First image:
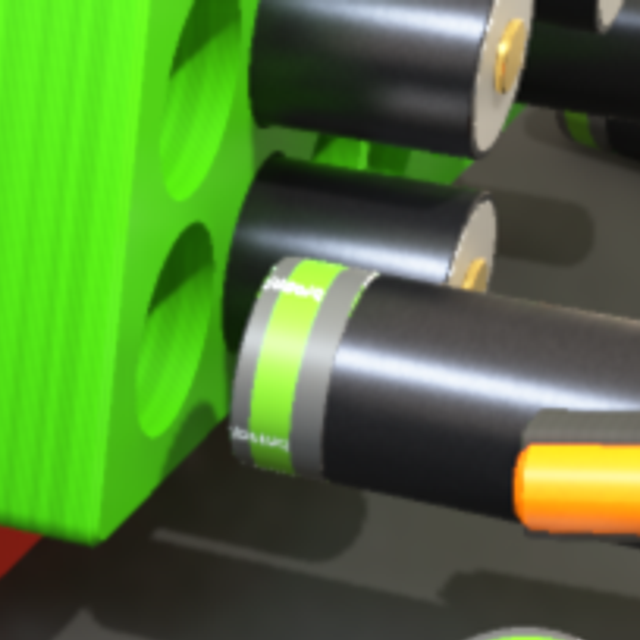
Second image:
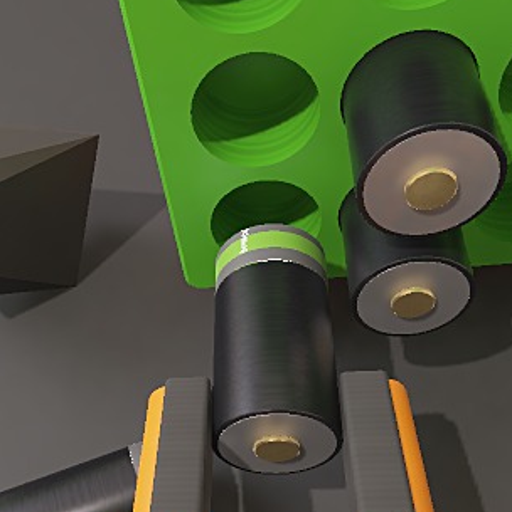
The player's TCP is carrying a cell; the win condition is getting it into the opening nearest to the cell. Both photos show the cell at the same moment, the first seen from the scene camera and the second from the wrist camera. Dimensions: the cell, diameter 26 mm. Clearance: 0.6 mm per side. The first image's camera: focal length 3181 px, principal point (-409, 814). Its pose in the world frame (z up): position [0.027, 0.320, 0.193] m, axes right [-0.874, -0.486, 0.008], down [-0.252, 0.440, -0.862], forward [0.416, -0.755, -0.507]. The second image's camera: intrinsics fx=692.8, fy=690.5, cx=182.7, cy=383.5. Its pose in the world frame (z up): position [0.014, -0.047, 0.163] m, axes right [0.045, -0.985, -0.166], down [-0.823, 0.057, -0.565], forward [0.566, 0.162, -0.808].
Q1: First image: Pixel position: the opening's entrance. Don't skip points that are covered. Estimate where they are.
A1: (175, 330)
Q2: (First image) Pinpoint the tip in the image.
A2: (265, 360)
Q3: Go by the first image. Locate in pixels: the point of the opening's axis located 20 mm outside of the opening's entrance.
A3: (331, 361)
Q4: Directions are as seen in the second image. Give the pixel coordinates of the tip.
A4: (270, 263)
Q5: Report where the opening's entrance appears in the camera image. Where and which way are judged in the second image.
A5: (265, 224)
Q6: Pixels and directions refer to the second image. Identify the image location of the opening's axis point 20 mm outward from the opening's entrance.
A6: (267, 284)
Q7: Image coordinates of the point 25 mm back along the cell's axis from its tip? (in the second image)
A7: (273, 346)
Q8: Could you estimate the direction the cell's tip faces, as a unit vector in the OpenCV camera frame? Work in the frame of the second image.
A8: [0.05, -0.82, 0.57]
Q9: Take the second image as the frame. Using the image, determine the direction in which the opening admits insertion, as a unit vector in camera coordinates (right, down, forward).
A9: [0.05, -0.82, 0.57]
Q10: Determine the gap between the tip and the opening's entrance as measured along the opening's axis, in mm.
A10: 11.6
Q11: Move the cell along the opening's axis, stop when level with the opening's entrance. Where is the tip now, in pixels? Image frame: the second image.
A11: (269, 230)
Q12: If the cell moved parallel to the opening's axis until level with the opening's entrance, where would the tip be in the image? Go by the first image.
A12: (176, 342)
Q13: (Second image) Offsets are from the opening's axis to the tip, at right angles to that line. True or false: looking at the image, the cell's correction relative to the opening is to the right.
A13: False
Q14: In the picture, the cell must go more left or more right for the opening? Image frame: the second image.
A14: More left
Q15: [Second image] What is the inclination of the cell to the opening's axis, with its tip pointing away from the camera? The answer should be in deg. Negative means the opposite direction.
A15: 0
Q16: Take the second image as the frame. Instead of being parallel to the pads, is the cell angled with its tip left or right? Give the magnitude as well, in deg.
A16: 0°
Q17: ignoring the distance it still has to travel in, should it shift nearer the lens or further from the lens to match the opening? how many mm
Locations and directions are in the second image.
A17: nearer the lens, 1.9 mm
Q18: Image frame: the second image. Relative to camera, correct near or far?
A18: Near
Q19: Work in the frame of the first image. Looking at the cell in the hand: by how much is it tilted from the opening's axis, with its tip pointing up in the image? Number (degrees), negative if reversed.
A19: 0
